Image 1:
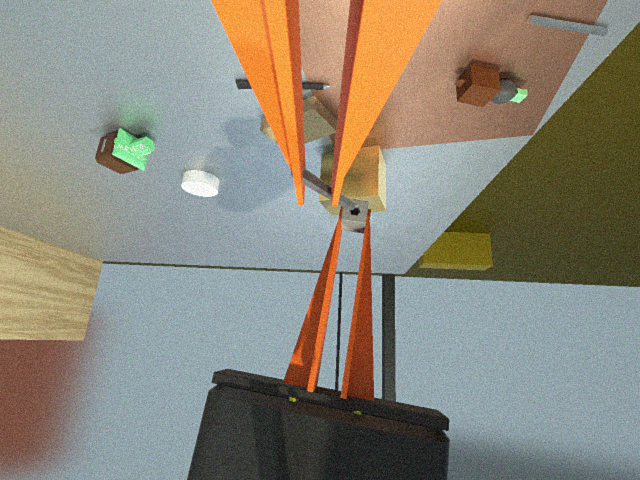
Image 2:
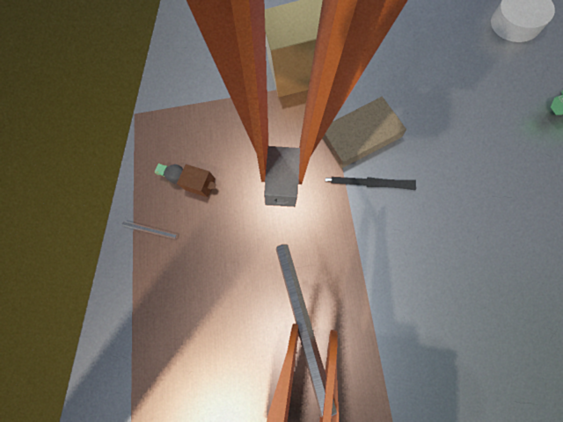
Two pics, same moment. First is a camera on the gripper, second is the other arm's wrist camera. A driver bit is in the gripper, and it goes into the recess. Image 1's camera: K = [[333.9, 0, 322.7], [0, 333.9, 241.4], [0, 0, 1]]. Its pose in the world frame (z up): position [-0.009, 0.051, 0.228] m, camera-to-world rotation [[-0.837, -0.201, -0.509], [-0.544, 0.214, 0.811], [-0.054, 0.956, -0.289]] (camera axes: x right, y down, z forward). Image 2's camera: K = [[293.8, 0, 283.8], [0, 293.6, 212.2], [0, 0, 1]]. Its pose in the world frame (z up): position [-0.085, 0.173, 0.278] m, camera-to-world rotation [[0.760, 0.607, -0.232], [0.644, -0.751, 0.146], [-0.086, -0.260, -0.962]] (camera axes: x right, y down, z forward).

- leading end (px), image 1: [350, 205]
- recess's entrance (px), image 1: [354, 210]
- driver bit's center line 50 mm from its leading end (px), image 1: [308, 179]
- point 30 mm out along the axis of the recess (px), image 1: [355, 191]
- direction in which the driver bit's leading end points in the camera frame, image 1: [0.40, 0.10, 0.91]
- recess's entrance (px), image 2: [280, 201]
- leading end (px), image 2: [281, 246]
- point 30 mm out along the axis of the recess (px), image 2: [276, 269]
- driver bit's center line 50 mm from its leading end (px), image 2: [319, 382]
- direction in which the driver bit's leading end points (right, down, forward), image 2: [-0.26, -0.86, 0.45]
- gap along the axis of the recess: 21.3 mm
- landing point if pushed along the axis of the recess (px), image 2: [284, 197]
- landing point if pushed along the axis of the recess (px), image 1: [350, 217]
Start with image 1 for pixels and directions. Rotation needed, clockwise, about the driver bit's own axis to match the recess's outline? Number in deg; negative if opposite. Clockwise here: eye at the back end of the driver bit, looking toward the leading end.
22
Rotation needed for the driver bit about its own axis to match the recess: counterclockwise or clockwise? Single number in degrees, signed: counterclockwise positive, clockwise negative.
-22
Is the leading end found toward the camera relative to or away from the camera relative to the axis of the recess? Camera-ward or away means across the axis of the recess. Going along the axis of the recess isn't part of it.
toward
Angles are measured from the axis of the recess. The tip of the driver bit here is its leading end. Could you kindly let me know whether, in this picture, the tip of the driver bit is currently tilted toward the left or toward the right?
The tip is tilted toward the right.
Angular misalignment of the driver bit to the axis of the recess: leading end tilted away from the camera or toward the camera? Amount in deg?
away, 7°
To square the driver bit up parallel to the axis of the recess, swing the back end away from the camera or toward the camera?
away
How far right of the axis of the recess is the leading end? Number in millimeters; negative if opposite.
-2.2
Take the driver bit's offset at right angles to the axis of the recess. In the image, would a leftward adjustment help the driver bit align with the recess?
No
